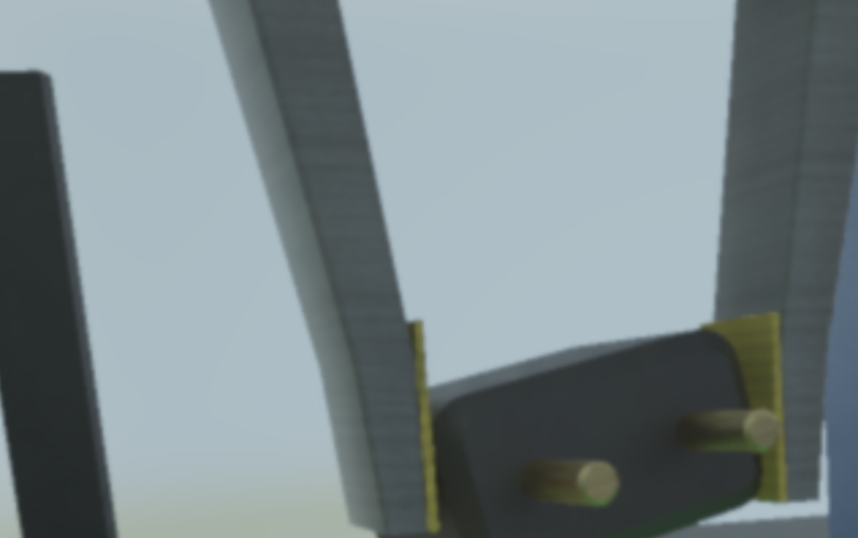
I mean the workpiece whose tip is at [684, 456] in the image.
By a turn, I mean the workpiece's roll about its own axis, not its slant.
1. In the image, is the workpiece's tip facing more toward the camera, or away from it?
Toward
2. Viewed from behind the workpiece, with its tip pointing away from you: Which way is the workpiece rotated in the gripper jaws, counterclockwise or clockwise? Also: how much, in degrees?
Clockwise, 13 degrees
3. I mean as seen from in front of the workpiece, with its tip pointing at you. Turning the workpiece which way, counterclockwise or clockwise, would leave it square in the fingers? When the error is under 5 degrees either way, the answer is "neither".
Clockwise
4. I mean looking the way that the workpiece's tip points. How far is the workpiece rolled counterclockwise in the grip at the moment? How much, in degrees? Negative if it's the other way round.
-13
